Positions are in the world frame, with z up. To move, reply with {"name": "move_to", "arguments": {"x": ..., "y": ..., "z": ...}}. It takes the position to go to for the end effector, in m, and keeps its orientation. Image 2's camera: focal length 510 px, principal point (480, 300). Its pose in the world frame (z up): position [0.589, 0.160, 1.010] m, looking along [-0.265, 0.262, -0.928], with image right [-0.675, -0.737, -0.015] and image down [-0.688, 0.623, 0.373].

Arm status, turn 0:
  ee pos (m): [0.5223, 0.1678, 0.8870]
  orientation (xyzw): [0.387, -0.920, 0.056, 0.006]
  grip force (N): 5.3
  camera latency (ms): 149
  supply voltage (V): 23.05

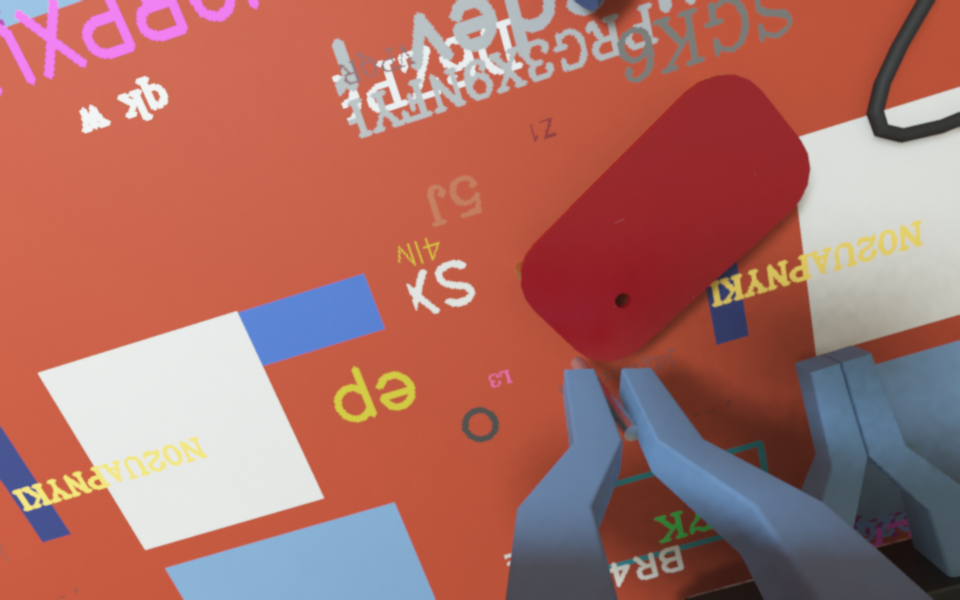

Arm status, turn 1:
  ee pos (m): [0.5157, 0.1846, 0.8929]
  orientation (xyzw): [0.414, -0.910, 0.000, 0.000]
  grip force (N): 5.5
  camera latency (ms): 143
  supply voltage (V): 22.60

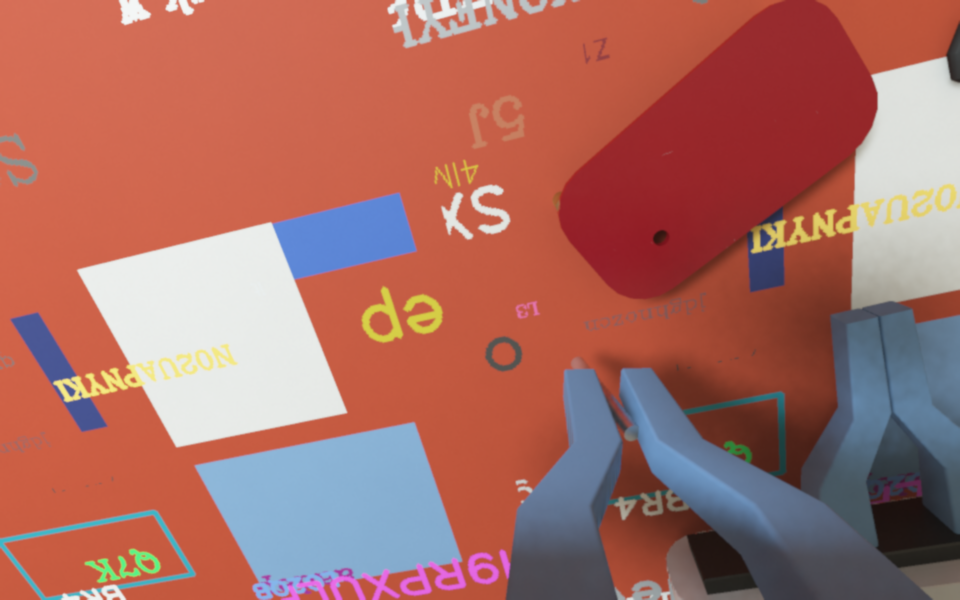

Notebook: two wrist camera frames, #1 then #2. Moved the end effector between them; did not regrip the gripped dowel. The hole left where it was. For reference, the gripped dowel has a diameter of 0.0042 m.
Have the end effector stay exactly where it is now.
{"name": "move_to", "arguments": {"x": 0.5157, "y": 0.1846, "z": 0.8929}}
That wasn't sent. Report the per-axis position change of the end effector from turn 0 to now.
[-0.0066, 0.0168, 0.0059]
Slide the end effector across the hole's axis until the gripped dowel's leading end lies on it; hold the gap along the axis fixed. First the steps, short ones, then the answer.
Now at [0.5157, 0.1846, 0.8929]
Move by [0.0115, -0.0407, 0.0000]
x: 0.5157 + 0.0115 = 0.5272
y: 0.1846 - 0.0407 = 0.1439
z: 0.8929 + 0.0000 = 0.8929
Answer: {"name": "move_to", "arguments": {"x": 0.5272, "y": 0.1439, "z": 0.8929}}
